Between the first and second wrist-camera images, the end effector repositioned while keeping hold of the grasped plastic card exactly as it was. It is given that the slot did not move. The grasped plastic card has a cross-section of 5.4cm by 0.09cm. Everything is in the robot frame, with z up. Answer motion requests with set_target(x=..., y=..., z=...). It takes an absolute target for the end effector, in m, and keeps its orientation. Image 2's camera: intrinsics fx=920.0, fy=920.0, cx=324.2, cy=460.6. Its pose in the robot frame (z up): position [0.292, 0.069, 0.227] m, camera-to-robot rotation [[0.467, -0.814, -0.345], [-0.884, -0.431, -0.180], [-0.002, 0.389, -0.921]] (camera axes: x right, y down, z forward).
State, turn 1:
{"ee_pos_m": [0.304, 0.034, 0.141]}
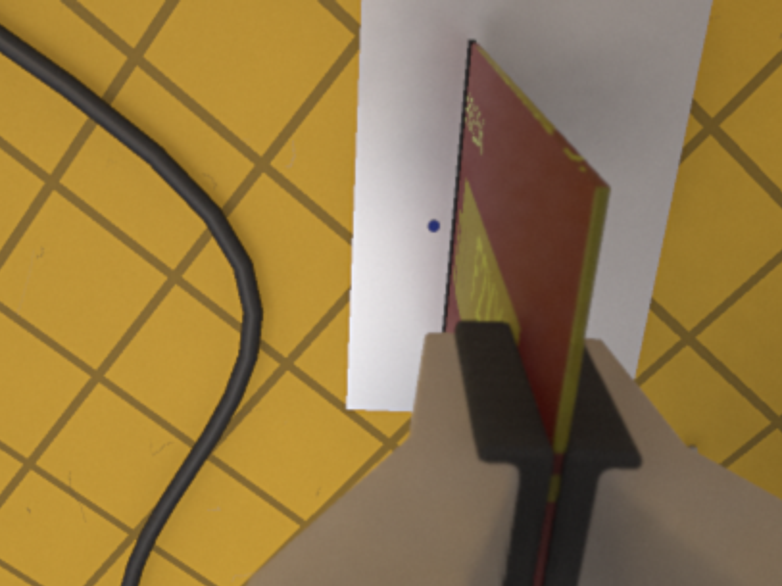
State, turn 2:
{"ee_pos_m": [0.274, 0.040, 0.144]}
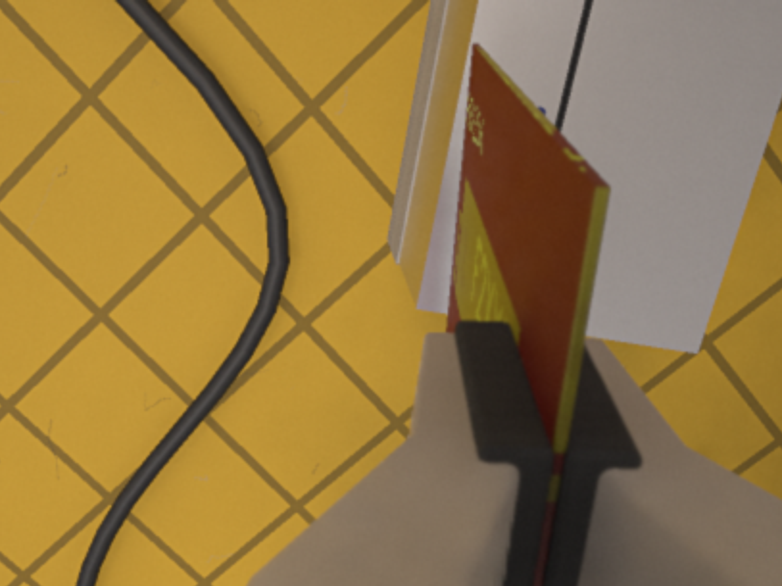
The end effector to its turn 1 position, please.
set_target(x=0.304, y=0.034, z=0.141)
